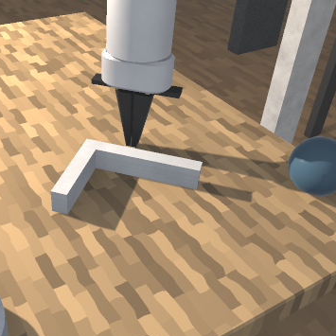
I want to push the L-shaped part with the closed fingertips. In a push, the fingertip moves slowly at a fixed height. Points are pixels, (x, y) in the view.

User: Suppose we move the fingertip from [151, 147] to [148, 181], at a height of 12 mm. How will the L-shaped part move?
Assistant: It slides, and turns clockwise by about 30° (seen from above).
